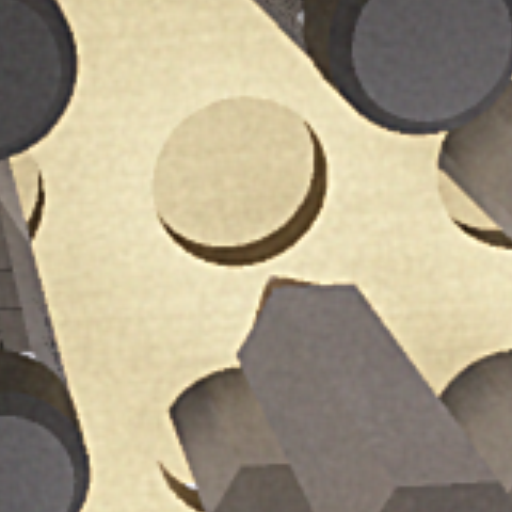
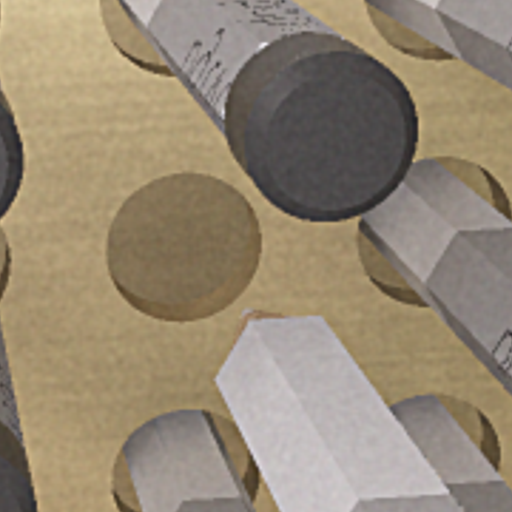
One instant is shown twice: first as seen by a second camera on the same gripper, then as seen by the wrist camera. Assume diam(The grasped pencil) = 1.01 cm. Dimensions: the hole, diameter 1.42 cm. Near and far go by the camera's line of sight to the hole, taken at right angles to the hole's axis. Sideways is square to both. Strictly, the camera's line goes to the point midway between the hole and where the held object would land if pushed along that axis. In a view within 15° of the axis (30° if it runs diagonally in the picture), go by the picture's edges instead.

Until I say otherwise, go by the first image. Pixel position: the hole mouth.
(240, 182)

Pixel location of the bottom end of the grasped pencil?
(273, 282)

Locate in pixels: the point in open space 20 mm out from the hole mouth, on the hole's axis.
(290, 259)

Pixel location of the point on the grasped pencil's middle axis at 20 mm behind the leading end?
(336, 386)

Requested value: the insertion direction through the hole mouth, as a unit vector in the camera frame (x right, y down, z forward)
[-0.02, -0.33, 0.94]

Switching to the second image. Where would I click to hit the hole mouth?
(183, 248)

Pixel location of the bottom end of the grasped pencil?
(247, 314)

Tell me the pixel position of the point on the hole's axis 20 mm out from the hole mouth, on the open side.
(223, 319)

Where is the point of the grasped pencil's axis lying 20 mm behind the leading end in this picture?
(304, 408)

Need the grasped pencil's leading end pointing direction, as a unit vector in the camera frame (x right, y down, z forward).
[-0.02, -0.33, 0.94]

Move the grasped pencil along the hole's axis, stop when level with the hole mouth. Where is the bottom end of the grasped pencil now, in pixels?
(200, 237)

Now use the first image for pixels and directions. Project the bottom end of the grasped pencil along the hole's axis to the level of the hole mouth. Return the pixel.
(221, 195)

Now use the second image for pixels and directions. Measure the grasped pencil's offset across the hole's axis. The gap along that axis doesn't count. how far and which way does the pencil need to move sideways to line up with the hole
2 mm left

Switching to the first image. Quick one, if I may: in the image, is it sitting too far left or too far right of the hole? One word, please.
left

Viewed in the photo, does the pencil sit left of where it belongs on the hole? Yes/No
Yes

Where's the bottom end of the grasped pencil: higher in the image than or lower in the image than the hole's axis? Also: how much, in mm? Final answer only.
Lower, 1 mm

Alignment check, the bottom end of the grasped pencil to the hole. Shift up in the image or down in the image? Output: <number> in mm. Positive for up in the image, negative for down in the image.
1
